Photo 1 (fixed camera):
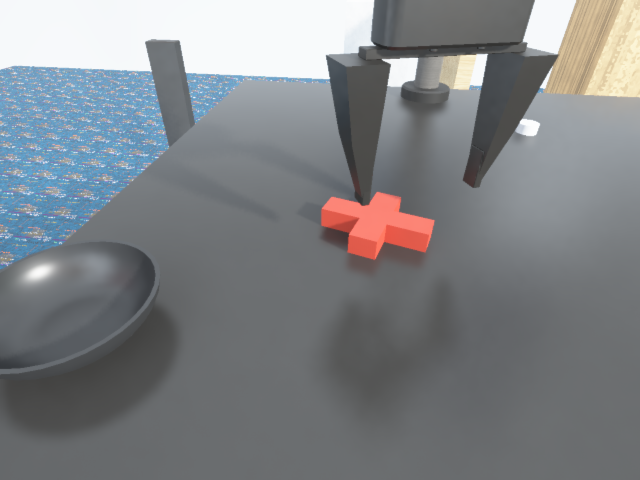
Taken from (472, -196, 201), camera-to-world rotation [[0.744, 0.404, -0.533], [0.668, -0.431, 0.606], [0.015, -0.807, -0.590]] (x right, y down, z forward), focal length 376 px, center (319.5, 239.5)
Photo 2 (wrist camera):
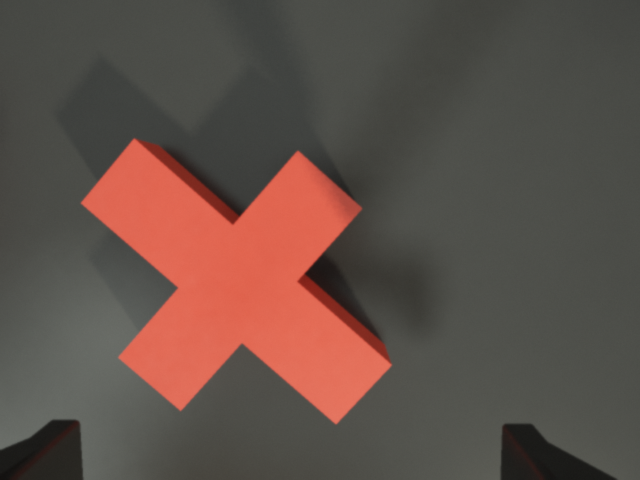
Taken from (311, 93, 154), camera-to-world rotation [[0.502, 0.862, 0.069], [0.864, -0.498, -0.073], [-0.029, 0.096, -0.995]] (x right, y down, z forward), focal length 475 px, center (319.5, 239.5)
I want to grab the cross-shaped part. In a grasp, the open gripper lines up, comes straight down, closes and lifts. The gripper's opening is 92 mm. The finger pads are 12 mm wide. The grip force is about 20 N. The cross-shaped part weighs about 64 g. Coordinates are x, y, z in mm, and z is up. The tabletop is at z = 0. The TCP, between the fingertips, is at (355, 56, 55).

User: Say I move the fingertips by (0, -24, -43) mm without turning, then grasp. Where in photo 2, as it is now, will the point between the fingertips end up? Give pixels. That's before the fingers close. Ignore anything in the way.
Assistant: (234, 415)

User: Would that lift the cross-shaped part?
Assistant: No.

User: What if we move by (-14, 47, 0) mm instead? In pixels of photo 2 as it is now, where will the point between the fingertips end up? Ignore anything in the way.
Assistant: (445, 295)
